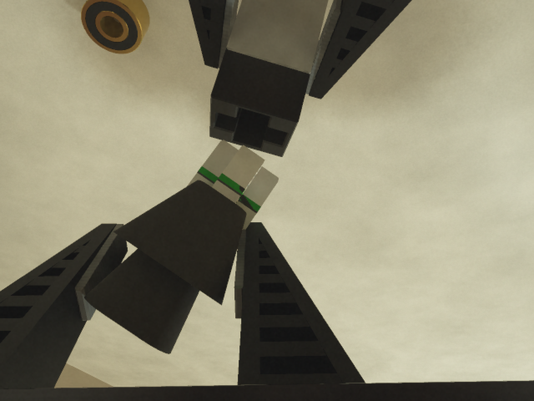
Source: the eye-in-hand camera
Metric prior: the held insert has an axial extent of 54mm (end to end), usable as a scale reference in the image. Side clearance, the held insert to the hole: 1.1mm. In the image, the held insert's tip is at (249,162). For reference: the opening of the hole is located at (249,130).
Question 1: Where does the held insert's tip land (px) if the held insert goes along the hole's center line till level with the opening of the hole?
(258,130)

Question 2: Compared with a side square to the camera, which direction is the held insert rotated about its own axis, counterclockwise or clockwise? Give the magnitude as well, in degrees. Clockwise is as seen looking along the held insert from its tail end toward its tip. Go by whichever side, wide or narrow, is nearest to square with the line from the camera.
counterclockwise, 3 degrees

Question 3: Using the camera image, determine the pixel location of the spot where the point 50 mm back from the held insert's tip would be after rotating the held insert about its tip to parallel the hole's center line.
(203,329)

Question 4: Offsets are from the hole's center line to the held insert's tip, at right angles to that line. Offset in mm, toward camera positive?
1.8 mm

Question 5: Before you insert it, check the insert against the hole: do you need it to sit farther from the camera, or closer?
Farther

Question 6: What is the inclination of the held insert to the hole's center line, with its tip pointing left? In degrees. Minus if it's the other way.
-19

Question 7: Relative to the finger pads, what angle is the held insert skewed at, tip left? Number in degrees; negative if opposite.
-34

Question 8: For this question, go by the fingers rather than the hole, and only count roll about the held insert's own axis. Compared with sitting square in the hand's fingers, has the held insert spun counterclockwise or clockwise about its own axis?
clockwise

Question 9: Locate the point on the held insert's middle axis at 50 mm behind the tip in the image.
(148,304)

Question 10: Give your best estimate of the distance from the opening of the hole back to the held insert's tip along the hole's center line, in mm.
11.2 mm

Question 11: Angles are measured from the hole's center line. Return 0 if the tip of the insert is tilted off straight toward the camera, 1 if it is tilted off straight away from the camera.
0

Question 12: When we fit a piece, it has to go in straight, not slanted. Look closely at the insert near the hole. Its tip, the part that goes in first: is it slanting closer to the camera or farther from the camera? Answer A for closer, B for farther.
A

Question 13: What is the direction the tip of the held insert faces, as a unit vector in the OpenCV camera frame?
[0.54, -0.80, 0.26]

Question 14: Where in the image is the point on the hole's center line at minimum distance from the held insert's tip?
(240,162)

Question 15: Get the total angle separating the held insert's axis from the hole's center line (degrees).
19 degrees
